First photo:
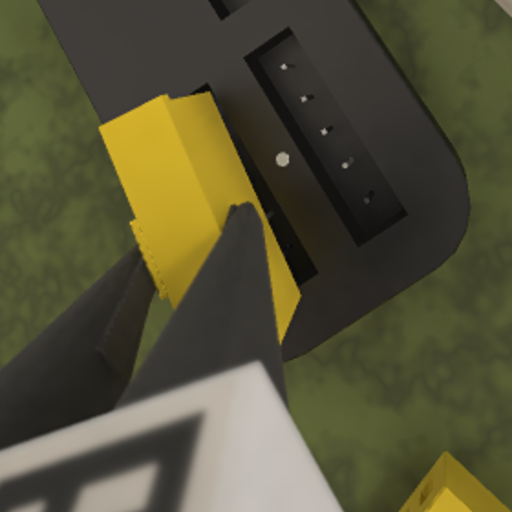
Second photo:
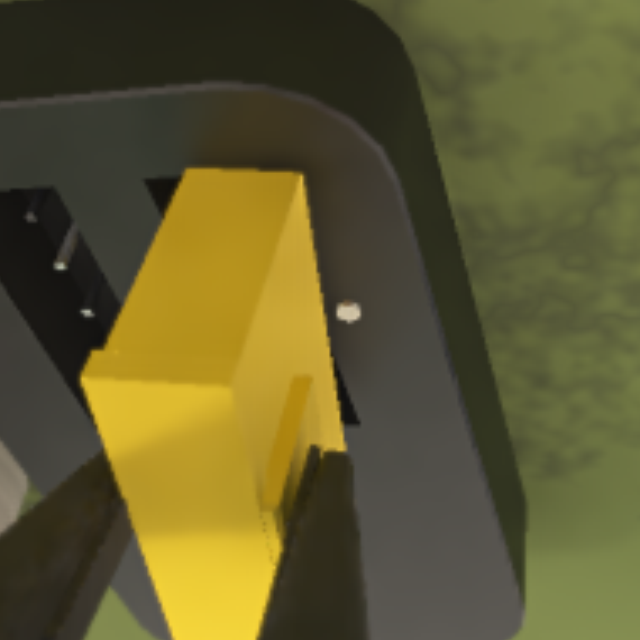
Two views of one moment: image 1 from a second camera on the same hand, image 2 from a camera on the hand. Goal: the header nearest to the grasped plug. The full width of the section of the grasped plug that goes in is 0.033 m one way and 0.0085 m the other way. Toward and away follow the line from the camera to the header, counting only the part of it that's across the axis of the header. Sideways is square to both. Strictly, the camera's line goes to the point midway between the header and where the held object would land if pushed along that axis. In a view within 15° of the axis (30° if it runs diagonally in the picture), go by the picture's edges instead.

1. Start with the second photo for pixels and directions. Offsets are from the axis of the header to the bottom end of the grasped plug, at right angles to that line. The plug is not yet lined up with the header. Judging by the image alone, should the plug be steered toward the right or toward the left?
Toward the left
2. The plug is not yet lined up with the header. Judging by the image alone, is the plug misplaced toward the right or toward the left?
Toward the right
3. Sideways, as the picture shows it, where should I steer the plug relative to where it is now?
Further left
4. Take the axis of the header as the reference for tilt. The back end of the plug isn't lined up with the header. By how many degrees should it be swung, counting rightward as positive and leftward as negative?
+3°
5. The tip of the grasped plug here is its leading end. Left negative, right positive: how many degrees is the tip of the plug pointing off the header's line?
3°
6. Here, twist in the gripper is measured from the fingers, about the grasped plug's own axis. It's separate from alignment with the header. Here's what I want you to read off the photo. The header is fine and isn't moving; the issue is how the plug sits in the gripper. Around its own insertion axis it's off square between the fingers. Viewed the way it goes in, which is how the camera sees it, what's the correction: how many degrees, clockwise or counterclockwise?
5 degrees clockwise
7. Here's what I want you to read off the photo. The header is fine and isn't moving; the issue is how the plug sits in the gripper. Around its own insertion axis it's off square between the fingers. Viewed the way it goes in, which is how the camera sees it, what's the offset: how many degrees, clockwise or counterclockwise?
5 degrees counterclockwise
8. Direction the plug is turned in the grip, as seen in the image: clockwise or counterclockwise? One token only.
counterclockwise
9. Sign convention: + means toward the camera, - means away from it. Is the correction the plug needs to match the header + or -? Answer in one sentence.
The correction is -.
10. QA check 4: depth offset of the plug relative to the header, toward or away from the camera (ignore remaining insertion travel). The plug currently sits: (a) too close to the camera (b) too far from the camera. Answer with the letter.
a
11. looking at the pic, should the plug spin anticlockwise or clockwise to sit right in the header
anticlockwise
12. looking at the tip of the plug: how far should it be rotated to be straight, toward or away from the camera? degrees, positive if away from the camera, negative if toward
-2°
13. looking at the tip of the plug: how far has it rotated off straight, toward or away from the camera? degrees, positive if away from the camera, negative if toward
+2°
